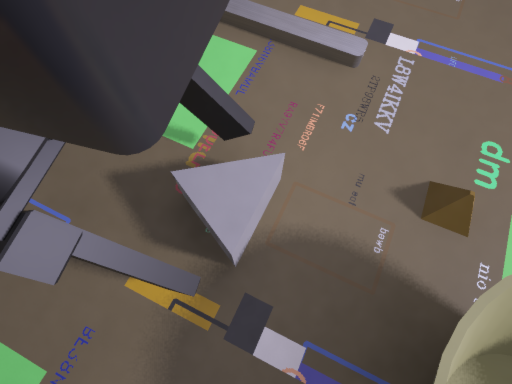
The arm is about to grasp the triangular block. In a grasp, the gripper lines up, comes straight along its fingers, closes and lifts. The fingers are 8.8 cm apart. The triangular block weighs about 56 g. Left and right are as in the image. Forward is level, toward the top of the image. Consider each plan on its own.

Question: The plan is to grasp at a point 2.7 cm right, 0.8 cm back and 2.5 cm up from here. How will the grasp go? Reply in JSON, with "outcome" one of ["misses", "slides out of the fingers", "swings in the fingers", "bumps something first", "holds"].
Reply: {"outcome": "misses"}

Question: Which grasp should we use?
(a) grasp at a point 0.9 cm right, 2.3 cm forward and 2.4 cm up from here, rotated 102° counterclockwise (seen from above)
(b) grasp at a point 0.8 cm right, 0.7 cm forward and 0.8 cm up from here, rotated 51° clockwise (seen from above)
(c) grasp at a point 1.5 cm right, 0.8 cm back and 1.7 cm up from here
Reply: (b)

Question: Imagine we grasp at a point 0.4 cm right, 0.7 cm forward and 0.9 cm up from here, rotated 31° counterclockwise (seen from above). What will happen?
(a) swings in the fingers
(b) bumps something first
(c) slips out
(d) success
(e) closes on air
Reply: d

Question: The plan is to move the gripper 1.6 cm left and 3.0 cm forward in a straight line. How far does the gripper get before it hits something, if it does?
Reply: All the way

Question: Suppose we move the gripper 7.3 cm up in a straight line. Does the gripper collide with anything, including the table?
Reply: No

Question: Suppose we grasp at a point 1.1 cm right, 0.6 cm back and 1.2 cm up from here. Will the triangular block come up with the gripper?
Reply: No

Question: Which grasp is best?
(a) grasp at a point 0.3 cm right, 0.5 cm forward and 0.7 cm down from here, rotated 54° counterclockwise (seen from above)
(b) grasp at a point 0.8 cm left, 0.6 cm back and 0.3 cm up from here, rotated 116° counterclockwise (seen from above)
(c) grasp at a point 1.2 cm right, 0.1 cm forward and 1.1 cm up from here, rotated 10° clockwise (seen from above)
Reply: (a)

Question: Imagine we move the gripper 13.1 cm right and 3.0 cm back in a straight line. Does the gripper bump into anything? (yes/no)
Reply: yes
